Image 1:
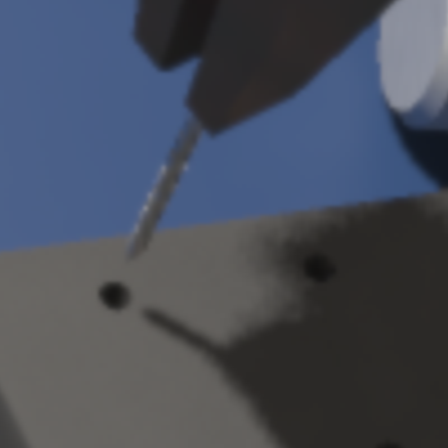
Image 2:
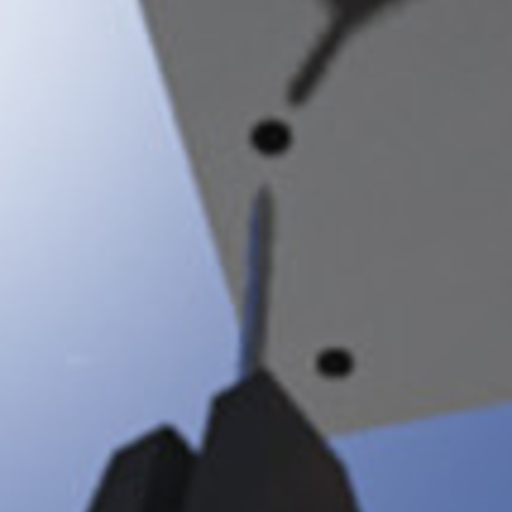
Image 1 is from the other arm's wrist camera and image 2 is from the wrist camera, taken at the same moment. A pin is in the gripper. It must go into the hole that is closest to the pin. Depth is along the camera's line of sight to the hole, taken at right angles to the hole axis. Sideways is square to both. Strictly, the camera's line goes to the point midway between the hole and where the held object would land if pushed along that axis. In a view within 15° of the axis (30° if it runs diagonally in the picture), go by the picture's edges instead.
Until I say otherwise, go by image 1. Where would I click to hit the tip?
(129, 261)
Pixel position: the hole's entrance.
(115, 296)
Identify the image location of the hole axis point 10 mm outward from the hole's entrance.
(139, 252)
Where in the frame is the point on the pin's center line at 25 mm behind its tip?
(190, 133)
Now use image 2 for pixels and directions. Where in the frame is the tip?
(265, 185)
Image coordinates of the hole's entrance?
(271, 138)
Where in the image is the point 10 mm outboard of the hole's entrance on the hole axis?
(270, 200)
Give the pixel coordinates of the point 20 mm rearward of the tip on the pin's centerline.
(254, 329)
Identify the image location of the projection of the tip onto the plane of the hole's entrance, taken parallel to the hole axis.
(266, 140)
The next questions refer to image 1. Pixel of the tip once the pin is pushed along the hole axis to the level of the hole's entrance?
(112, 292)
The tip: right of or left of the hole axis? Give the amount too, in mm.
left, 0.4 mm
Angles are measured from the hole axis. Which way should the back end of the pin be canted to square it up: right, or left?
It should be canted right.
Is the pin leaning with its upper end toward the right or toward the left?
Its upper end is leaning toward the left.
